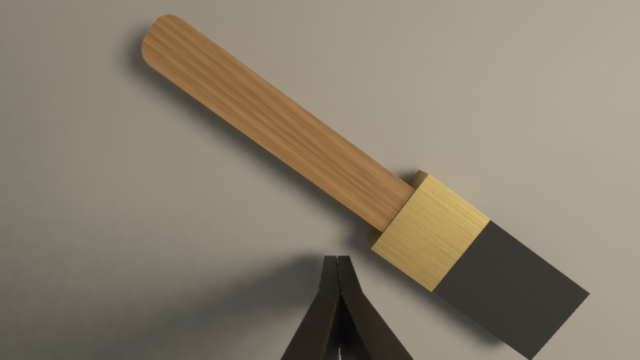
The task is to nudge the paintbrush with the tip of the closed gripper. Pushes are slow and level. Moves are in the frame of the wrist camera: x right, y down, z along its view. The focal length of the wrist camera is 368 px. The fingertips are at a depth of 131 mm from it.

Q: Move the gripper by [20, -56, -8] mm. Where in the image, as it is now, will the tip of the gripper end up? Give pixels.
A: [397, 123]

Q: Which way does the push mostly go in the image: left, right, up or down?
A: up

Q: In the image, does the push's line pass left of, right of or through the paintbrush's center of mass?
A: Left of it

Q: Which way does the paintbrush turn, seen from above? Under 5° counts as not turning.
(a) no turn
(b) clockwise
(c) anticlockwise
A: b

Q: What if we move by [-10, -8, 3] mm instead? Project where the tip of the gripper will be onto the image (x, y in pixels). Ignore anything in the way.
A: [308, 258]

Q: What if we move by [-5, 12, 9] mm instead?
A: [323, 309]
